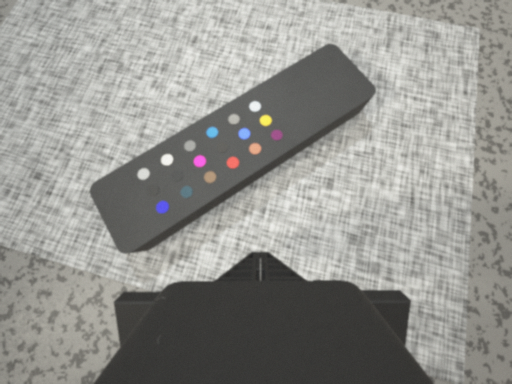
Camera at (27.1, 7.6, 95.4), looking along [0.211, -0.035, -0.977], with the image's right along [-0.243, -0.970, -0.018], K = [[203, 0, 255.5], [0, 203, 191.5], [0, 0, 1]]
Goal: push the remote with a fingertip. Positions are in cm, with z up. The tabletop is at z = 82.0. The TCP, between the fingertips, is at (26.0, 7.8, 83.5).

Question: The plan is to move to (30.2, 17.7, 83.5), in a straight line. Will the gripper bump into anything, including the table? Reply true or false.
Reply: true

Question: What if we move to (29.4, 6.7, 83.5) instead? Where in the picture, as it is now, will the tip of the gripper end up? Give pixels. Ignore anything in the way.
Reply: (264, 194)
